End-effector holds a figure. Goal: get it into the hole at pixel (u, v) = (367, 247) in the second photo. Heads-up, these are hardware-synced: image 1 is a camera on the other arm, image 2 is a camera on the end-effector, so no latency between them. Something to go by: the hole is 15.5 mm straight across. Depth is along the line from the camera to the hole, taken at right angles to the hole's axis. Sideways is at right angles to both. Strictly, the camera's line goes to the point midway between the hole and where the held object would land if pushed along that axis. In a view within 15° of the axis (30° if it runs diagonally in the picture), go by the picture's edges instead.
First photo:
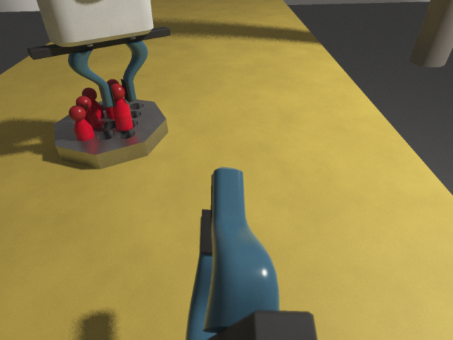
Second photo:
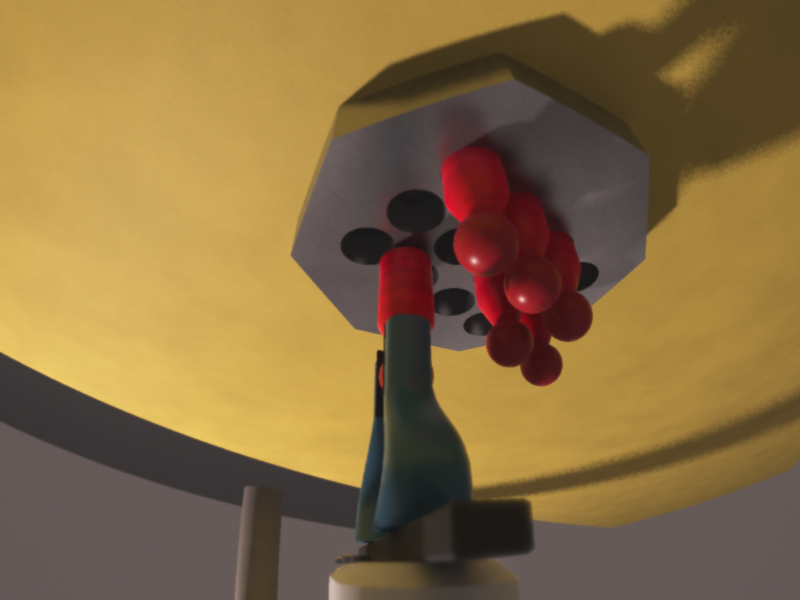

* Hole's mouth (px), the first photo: (126, 134)
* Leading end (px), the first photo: (125, 127)
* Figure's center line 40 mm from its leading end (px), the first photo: (116, 86)
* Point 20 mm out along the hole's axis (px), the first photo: (121, 115)
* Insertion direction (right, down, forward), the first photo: [0.02, 0.77, 0.64]
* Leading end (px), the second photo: (405, 262)
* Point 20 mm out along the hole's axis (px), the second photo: (364, 304)
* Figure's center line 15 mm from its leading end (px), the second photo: (406, 305)
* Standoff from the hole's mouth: 0.7 mm
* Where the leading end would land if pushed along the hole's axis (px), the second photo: (405, 260)
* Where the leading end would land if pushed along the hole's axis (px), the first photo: (125, 127)

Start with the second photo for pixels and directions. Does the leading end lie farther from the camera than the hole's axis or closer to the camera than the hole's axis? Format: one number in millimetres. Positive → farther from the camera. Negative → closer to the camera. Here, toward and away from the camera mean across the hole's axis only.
5.5

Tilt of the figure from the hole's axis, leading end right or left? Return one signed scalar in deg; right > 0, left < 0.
0
